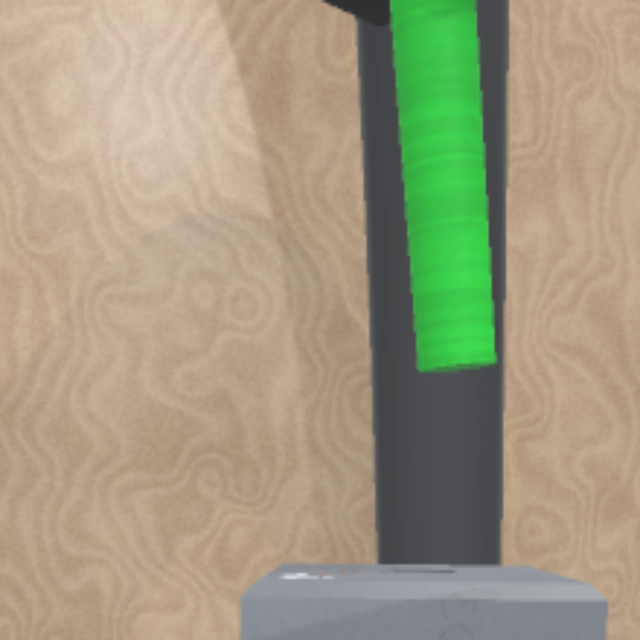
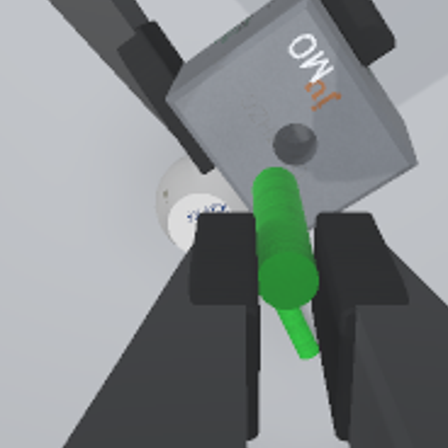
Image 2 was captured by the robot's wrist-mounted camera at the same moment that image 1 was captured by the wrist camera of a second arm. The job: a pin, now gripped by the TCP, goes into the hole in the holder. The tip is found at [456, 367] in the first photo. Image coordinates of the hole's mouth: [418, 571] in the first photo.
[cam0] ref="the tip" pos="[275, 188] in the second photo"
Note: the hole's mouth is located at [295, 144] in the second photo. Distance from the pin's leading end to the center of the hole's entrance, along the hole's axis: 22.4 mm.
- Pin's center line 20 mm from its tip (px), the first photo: [443, 164]
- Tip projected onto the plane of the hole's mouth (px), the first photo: [449, 571]
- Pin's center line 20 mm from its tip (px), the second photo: [279, 220]
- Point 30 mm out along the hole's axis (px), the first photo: [426, 294]
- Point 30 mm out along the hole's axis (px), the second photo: [293, 197]
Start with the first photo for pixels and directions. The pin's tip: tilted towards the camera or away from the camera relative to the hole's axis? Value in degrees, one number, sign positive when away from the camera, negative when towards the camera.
3
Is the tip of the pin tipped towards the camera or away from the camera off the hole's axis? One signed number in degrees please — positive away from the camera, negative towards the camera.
3
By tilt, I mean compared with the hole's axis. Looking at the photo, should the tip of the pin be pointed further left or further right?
It should be pointed further left.
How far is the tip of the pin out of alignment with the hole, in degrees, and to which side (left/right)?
6 degrees, right
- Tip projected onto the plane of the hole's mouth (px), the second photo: [278, 150]
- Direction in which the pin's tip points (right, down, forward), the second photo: [0.01, -0.38, 0.92]
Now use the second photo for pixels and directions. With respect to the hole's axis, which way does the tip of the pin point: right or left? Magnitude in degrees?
Left, 4°
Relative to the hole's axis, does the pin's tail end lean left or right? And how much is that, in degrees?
Right, 4°
